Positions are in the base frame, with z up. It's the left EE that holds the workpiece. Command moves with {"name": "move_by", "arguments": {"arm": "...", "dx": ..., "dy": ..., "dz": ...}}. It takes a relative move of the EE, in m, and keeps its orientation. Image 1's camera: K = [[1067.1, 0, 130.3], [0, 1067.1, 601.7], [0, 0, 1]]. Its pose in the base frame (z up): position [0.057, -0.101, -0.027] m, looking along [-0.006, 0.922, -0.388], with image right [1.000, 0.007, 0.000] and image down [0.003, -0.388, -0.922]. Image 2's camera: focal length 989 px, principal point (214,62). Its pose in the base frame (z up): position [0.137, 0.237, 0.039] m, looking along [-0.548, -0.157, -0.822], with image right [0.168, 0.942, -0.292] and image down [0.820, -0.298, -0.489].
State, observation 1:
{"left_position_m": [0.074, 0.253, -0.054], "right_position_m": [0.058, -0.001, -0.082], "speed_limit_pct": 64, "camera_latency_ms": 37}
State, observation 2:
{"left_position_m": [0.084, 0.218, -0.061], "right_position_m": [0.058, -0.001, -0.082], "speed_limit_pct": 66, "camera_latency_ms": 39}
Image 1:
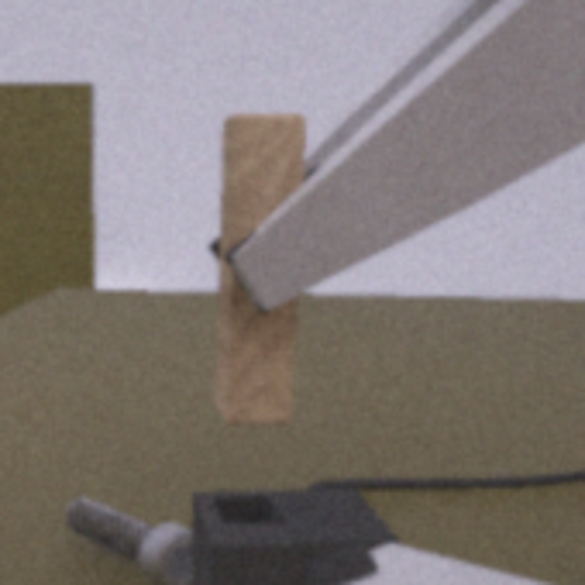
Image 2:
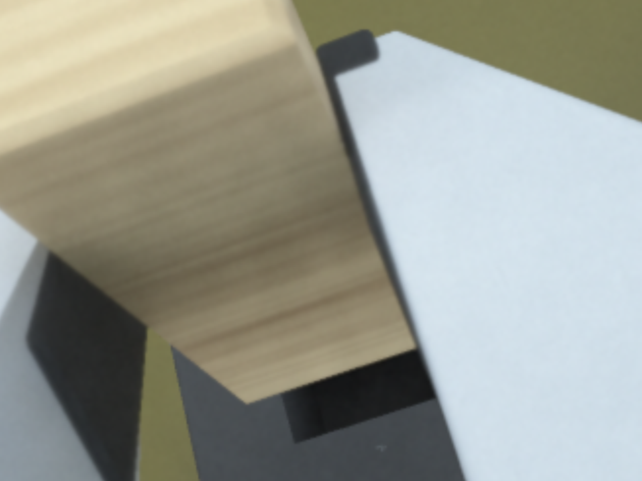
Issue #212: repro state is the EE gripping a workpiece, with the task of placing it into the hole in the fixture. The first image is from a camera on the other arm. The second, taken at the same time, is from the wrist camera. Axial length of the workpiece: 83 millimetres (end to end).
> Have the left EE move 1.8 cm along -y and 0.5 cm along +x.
{"name": "move_by", "arguments": {"arm": "left", "dx": 0.005, "dy": -0.018, "dz": 0.000}}
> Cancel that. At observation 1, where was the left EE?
[0.074, 0.253, -0.054]
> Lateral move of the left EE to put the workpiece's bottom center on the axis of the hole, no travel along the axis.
{"name": "move_by", "arguments": {"arm": "left", "dx": 0.000, "dy": 0.000, "dz": 0.000}}
